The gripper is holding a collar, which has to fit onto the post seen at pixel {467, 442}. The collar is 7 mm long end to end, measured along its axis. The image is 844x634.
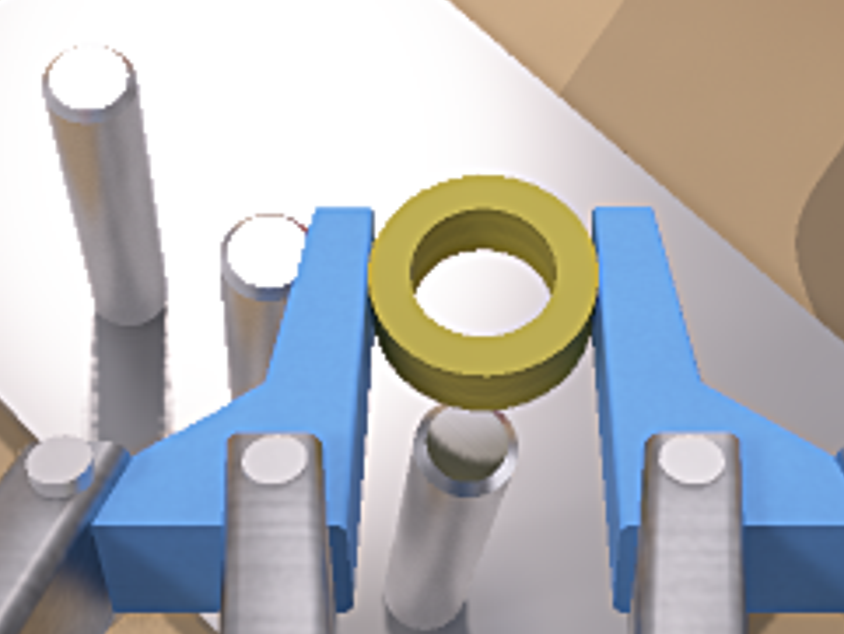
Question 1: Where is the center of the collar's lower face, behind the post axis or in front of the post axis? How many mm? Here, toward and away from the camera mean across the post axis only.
Behind, 9 mm
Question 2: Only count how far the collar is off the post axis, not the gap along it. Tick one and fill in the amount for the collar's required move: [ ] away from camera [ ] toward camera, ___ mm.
Toward camera, 9 mm
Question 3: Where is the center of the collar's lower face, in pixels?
(483, 311)
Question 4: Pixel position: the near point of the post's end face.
(457, 480)
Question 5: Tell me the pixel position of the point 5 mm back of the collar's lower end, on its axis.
(483, 283)
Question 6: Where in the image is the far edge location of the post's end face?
(477, 405)
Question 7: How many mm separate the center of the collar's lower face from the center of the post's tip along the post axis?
7 mm
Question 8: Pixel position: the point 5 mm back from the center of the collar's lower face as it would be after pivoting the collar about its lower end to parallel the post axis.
(489, 285)
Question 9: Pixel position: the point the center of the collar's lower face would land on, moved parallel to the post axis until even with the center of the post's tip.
(474, 345)
